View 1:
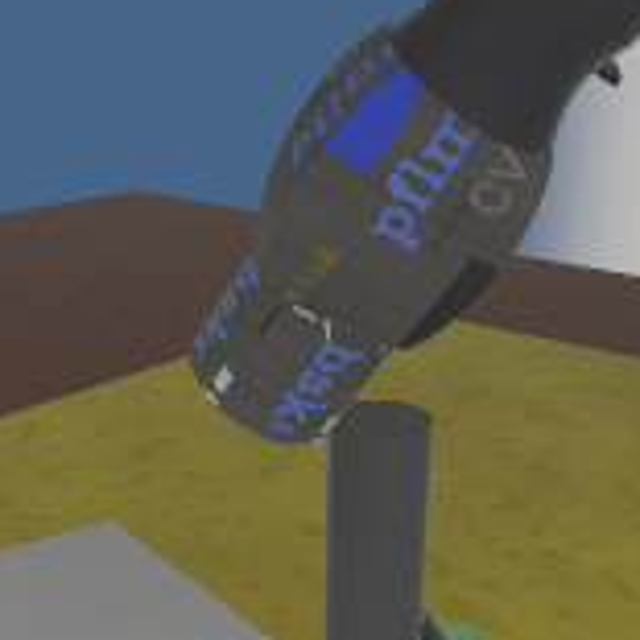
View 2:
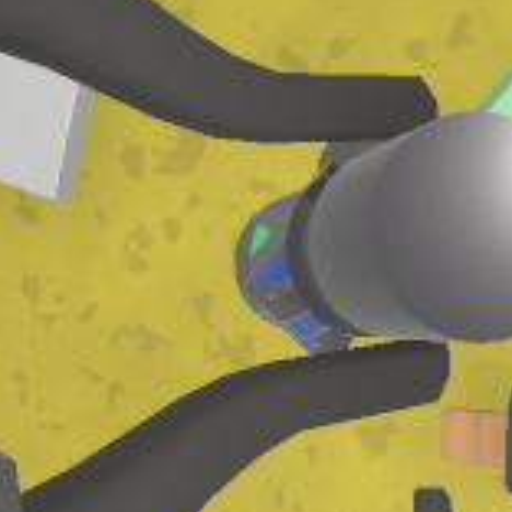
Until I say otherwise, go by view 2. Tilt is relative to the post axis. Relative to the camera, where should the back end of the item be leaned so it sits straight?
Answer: Away from the camera
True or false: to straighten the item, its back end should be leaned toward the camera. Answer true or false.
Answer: false
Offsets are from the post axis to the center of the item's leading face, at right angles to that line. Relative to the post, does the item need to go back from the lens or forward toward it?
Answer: Forward toward the lens, 9 mm.
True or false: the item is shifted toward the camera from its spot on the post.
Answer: False
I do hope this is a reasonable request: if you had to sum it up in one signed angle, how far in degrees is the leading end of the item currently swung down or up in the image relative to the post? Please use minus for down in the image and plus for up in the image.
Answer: -3°
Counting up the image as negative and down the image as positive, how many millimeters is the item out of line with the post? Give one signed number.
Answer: +12 mm
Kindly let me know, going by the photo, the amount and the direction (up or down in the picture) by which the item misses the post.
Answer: Down, 12 mm
